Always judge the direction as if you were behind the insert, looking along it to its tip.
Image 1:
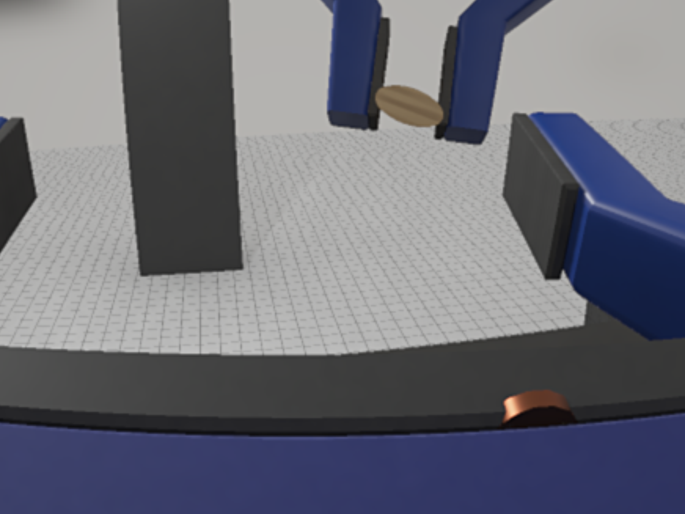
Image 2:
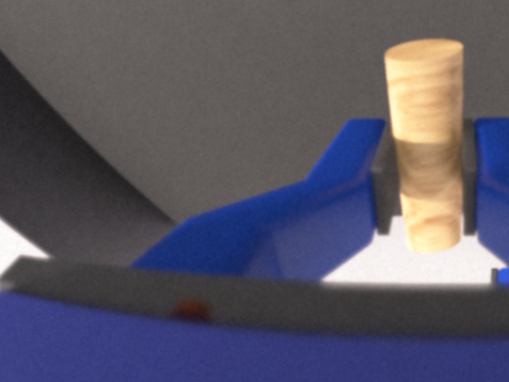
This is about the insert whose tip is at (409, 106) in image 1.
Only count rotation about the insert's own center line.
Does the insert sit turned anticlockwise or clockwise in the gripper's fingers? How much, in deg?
13 degrees anticlockwise
